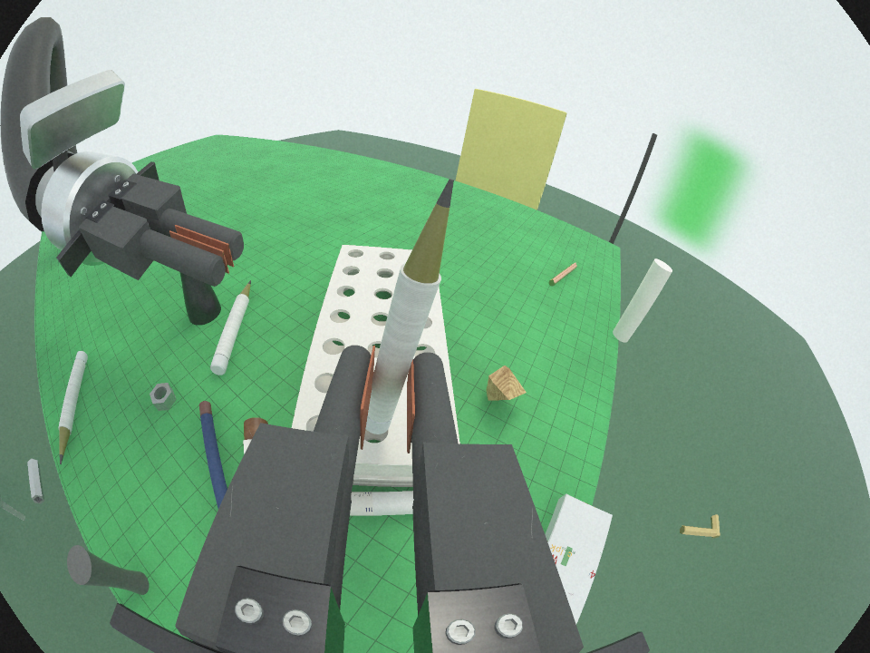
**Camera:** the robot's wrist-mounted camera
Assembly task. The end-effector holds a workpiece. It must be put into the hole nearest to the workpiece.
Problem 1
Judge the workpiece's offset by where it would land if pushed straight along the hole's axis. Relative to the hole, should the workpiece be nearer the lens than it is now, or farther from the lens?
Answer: Farther
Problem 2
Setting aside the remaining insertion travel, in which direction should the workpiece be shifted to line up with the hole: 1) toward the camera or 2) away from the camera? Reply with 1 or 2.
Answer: 2
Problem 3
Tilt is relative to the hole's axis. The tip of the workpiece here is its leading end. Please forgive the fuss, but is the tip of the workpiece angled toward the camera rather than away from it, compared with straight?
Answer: Yes
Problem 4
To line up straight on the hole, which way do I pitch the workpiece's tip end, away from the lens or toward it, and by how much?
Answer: Away from the lens, 3°
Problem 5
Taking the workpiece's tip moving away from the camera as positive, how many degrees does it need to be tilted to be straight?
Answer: 3°
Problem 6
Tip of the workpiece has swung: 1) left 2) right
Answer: 1
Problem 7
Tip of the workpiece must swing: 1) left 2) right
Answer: 2
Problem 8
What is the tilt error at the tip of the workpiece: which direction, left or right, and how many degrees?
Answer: Left, 8°
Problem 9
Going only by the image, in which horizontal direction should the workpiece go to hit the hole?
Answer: Leftward
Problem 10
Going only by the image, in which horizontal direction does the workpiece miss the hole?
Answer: Rightward
